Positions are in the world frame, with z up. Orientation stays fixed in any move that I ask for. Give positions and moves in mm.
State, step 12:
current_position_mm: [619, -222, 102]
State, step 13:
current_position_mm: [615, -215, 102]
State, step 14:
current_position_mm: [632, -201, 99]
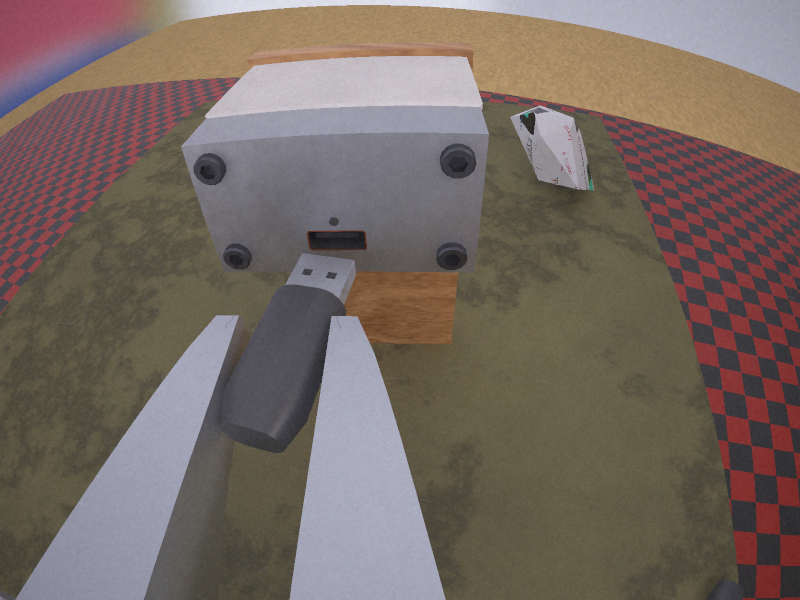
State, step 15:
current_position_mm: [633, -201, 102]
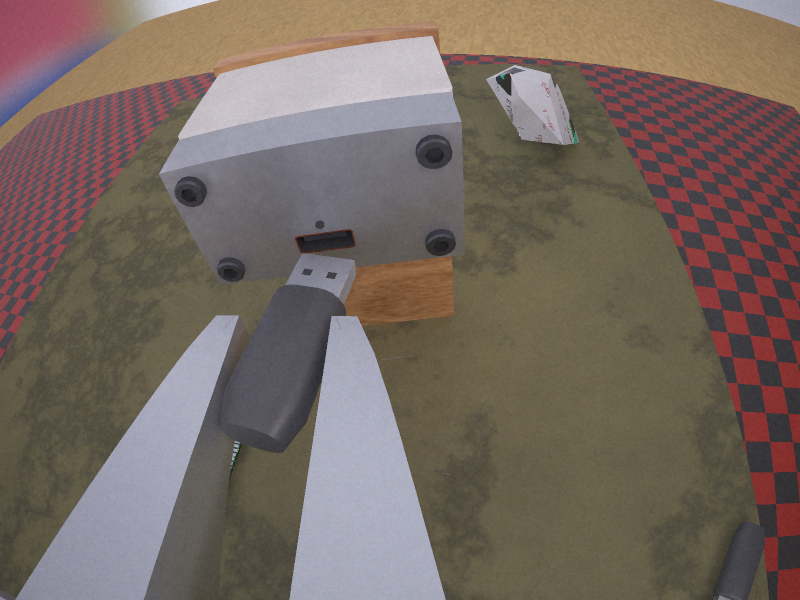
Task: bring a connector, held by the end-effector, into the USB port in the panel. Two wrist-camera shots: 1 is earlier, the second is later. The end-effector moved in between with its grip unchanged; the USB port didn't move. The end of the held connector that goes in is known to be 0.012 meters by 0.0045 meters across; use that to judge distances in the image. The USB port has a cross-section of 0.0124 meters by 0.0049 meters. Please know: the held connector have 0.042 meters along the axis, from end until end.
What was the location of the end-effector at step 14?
[632, -201, 99]
